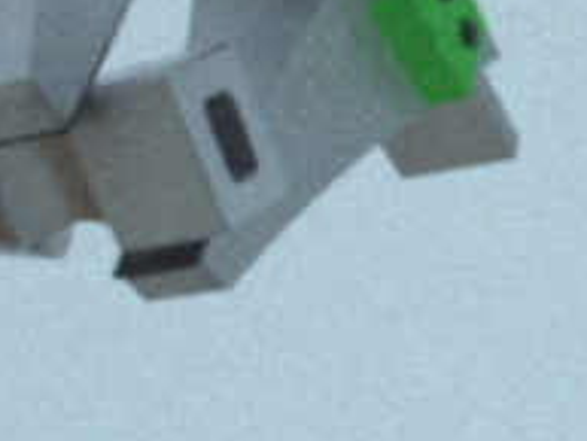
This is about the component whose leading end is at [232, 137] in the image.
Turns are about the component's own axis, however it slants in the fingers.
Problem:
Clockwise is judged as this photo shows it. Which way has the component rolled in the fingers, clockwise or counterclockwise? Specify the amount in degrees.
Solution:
Clockwise, 28.3°
